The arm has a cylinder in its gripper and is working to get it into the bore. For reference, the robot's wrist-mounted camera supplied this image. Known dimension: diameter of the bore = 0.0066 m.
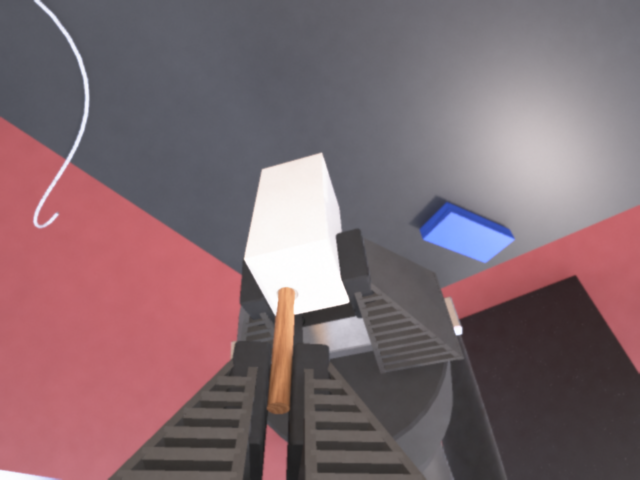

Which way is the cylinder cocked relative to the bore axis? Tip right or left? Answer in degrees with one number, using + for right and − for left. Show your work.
Tip at (286, 293)
30 mm back along its center line: (279, 390)
If it were straight, that would be at (280, 391)
The difference has a component of 0.8 px left
At about 4.51 px/mm, that's 0.8 / 4.51 = 0.2 mm
Its rear end leans asin(0.2 / 30) = 0° that way
Answer: 0
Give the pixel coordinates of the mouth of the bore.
(287, 294)
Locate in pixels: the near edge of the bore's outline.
(287, 286)
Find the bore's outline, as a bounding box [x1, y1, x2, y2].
[275, 286, 299, 302]
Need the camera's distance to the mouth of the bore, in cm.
11.3 cm
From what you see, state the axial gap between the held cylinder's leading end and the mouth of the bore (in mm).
0.2
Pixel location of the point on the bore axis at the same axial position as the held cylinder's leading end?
(287, 294)
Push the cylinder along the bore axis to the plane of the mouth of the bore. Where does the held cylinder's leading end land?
(286, 292)
